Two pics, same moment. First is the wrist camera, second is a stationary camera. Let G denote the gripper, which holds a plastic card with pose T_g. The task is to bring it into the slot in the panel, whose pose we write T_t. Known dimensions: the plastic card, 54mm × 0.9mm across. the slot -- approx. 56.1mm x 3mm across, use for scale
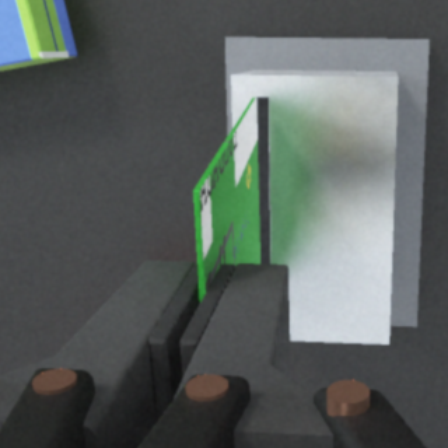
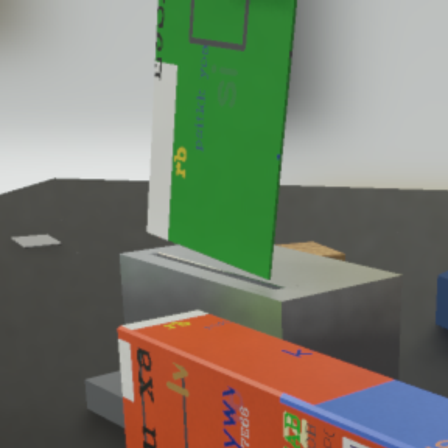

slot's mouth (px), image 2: (212, 269)
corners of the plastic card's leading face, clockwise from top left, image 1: (252, 102), (256, 102), (261, 294), (258, 294)
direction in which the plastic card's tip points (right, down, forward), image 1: [0.00, -0.35, 0.94]
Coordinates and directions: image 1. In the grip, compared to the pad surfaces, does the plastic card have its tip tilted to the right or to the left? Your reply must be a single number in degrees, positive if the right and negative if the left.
-4.3
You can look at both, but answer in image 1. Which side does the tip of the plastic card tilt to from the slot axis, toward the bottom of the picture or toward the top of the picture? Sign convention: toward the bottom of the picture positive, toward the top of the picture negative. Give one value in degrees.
-4.6
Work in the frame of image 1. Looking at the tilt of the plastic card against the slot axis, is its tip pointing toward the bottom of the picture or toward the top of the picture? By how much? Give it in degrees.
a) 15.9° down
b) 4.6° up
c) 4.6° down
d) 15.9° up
b
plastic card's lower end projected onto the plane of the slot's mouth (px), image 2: (205, 269)
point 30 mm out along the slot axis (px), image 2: (207, 154)
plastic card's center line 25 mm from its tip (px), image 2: (211, 159)
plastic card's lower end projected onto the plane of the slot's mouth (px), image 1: (259, 199)
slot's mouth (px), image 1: (264, 205)
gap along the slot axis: 3.9 mm
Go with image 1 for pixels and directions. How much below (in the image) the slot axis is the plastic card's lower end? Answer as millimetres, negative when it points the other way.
-1.6
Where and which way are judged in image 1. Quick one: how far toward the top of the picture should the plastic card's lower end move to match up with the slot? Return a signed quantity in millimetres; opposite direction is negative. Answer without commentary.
-1.6
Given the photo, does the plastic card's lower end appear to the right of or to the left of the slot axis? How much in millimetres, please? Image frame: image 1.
1.1 mm left
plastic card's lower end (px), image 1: (257, 202)
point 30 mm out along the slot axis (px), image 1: (243, 233)
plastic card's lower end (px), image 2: (204, 254)
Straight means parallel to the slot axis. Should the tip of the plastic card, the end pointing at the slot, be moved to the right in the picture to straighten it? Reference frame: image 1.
Yes
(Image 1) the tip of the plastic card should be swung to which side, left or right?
right
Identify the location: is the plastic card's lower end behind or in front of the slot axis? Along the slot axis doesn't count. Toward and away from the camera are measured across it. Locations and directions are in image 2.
behind
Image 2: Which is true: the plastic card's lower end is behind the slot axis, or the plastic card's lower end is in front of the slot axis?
behind
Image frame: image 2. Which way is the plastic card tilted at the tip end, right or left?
Left
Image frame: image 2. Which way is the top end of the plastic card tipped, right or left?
It's tipped right.
